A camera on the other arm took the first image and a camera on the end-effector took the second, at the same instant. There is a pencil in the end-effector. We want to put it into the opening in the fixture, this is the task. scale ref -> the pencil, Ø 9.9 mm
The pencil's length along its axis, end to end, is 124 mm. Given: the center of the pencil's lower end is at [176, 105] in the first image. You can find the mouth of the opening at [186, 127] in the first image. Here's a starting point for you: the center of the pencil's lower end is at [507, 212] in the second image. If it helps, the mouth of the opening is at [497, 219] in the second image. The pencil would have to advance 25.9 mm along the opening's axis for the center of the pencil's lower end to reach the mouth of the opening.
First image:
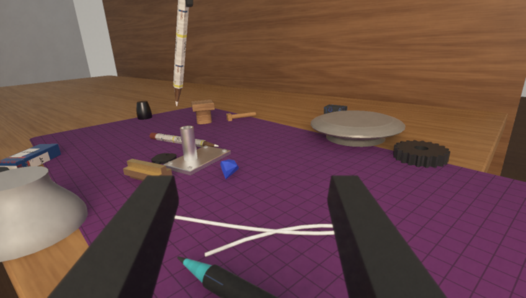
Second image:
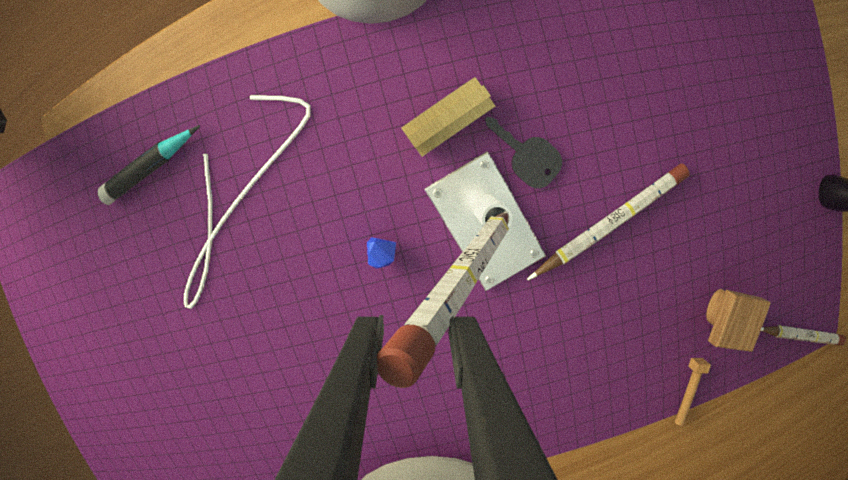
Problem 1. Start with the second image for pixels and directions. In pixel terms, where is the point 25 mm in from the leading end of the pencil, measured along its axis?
[496, 228]
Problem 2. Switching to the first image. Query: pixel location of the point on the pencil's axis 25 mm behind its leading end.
[178, 84]
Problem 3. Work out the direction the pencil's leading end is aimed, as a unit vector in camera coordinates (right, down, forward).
[-0.22, 0.79, 0.58]
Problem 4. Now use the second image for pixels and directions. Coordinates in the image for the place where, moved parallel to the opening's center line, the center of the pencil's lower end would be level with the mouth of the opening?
[497, 203]
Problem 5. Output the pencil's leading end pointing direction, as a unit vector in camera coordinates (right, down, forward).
[0.36, -0.32, 0.88]
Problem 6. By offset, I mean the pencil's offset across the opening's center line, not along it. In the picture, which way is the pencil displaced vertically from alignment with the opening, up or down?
Up
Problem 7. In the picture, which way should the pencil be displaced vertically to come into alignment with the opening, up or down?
Down
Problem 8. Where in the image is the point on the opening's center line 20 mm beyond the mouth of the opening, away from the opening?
[504, 227]
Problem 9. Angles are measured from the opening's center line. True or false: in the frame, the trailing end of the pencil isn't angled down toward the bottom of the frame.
False
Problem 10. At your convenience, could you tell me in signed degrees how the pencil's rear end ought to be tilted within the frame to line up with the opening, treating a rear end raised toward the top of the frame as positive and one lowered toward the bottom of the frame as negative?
+6.4°
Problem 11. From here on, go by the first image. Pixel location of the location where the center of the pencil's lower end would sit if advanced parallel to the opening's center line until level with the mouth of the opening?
[179, 128]
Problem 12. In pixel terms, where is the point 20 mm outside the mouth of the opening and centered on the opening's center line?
[184, 110]
